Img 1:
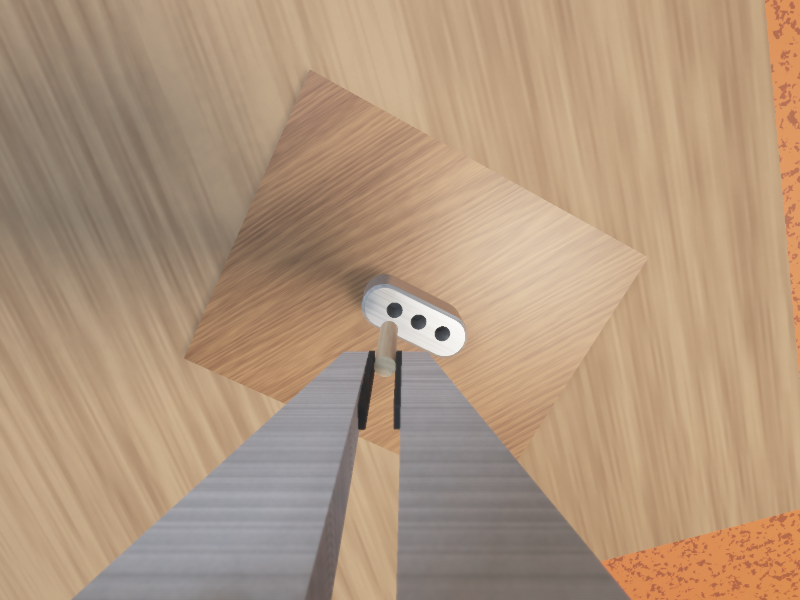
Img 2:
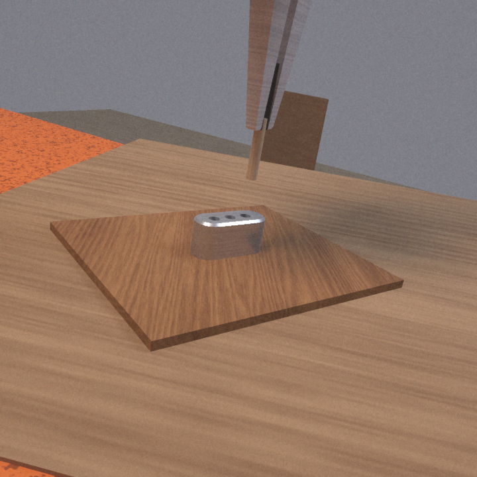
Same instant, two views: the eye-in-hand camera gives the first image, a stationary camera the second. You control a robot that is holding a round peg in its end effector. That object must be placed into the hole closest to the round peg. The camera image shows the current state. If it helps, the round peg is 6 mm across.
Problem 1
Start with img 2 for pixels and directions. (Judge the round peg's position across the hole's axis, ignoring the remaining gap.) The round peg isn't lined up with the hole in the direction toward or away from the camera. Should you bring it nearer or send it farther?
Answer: Nearer
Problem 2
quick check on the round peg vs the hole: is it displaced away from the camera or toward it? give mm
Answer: away from the camera, 2.4 mm
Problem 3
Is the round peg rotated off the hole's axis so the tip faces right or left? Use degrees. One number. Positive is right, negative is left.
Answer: -1
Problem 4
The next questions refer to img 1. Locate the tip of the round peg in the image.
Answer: (389, 329)
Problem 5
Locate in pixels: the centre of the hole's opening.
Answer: (394, 310)
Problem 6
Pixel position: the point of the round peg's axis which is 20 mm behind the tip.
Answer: (386, 349)
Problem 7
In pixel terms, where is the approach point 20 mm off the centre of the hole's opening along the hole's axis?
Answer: (395, 325)
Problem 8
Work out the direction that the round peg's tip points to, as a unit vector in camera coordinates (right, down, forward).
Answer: [0.01, -0.24, 0.97]
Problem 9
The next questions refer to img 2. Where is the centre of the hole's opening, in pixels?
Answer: (245, 215)
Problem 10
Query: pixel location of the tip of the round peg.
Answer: (251, 179)
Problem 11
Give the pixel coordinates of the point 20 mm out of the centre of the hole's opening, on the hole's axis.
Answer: (250, 181)
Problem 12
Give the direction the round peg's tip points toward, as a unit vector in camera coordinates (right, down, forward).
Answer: [-0.16, 0.93, 0.33]
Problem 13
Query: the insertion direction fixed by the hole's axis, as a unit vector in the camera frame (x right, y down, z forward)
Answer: [-0.14, 0.92, 0.36]
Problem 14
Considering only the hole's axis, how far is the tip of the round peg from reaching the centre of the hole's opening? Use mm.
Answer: 20.6 mm
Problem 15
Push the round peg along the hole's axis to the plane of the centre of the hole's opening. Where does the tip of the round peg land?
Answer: (245, 214)
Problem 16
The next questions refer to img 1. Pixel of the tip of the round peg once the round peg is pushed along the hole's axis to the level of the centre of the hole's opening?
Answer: (388, 312)
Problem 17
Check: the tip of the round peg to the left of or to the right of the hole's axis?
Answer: left
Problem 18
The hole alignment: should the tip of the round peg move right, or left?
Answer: right
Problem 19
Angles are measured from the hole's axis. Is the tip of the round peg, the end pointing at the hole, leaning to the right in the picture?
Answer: Yes
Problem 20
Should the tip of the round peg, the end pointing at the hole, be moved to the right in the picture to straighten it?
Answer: No
